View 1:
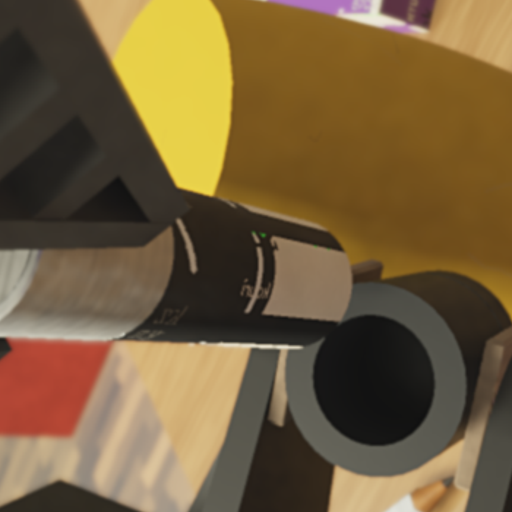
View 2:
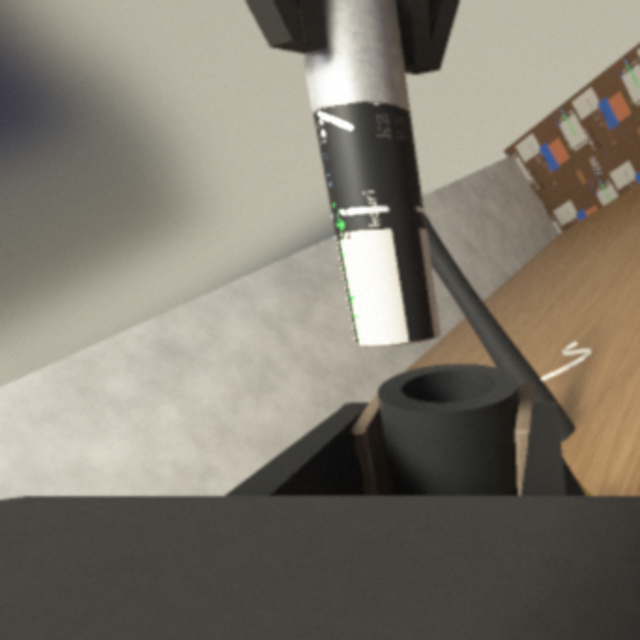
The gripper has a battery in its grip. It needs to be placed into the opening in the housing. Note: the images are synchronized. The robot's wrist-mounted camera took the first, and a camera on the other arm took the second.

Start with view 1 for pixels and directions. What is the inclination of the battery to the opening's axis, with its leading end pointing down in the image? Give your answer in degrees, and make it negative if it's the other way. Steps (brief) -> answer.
Leading end at (295, 284)
30 mm back along its center line: (132, 259)
If it were straight, that would be at (139, 309)
The difference has a component of 50.7 px up in the image
At about 11.48 px/mm, that's 50.7 / 11.48 = 4.4 mm
Its rear end leans asin(4.4 / 30) = 8° that way, so its leading end points down in the image
Answer: +8
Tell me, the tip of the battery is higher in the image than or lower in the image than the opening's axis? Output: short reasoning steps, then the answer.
Leading end at (295, 284), opening at (372, 380)
Gap along the axis ≈ 5.0 mm
Pushed straight in, it lands at (314, 281)
Its miss has a component of 111.1 px up in the image
Scale that way ≈ 8.69 px/mm
Offset = 111.1 / 8.69 = 12.8 mm
Answer: higher
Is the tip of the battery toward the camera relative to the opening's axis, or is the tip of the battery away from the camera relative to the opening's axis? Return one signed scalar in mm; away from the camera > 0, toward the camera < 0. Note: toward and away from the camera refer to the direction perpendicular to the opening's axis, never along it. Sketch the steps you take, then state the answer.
View 1: leading end at (295, 284), opening at (372, 380)
View 2: leading end at (399, 340), opening at (449, 385)
Let g be the gap along the axis, d the offset away from view 1's camera, and s the offset downward in view 1
s ≈ -12.8 mm
In view 1 it looks 4.1 mm out along the axis: 0.41 g + 0.9 d + 0.11 s = 4.1
In view 2 it looks 8.3 mm out along the axis: 0.94 g - 0.11 d - 0.32 s = 8.3
Solving: g = 4.9 mm, d = 3.9 mm
Answer: +3.9
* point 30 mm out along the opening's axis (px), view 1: (242, 432)
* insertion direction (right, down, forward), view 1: [0.34, -0.04, 0.94]
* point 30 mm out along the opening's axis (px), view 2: (429, 180)
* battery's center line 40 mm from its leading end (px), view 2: (355, 70)
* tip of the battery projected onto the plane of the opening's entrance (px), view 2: (402, 367)
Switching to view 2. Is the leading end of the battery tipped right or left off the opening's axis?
right
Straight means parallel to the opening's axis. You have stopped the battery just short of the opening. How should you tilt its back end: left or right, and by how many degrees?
Right, 2°
